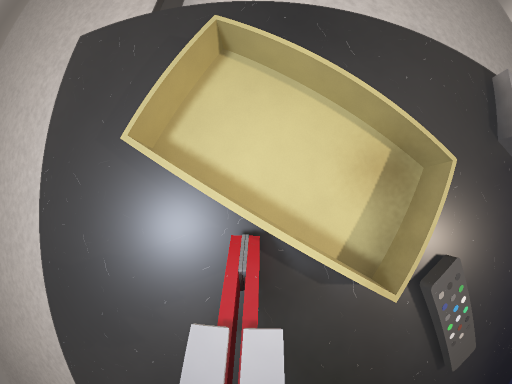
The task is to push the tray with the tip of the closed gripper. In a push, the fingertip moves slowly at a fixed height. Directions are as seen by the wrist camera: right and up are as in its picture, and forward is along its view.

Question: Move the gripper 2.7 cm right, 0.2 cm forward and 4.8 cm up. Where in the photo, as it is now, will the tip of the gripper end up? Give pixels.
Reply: (286, 172)

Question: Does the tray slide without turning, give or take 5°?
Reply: Yes.

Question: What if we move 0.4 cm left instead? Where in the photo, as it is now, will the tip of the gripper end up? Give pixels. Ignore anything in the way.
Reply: (240, 245)

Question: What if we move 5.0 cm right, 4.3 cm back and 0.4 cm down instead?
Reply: (342, 269)

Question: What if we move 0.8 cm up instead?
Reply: (246, 233)
